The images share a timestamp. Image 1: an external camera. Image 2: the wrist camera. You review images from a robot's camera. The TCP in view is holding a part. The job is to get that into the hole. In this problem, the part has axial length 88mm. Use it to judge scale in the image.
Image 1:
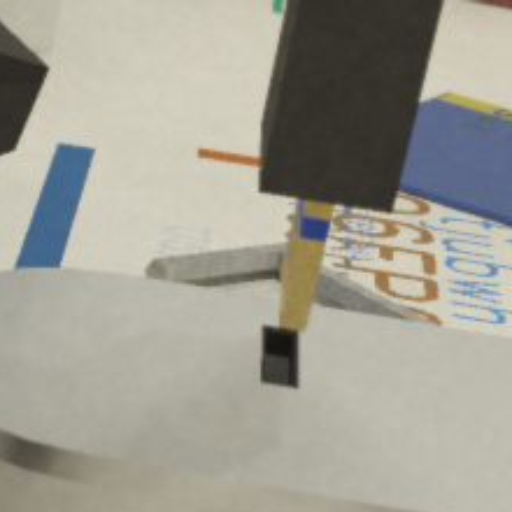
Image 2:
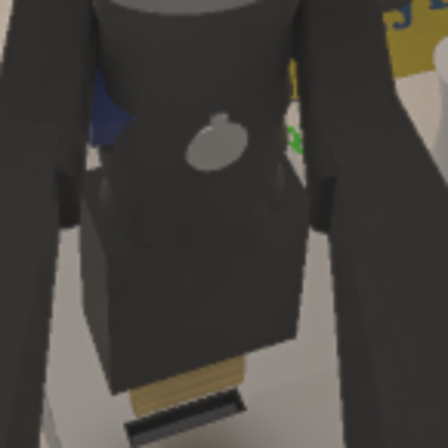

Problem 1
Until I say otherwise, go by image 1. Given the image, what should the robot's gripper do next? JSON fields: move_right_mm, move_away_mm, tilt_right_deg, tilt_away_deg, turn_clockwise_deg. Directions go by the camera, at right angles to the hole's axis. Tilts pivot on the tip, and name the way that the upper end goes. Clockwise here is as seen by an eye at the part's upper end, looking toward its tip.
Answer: {"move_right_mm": 0.0, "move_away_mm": 0.1, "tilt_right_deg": 0, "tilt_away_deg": 0, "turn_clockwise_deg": 0}

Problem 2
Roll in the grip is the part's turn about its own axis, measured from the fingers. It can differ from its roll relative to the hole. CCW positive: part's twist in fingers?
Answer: +20°

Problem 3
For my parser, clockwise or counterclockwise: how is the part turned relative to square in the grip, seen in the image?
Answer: counterclockwise
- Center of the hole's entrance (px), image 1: (280, 355)
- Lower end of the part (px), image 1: (292, 304)
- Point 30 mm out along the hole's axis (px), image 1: (345, 62)
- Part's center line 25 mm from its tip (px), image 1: (348, 57)
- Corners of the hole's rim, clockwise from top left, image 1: (267, 327), (294, 331), (294, 386), (265, 381)
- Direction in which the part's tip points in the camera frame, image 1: [-0.10, 0.88, 0.47]
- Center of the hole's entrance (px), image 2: (185, 417)
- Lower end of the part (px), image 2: (187, 392)
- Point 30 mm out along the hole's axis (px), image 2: (189, 272)
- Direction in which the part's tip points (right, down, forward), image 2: [-0.03, 0.81, 0.58]
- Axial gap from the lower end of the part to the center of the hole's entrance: 5.6 mm
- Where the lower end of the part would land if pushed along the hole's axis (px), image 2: (186, 416)
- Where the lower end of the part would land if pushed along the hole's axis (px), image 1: (280, 356)
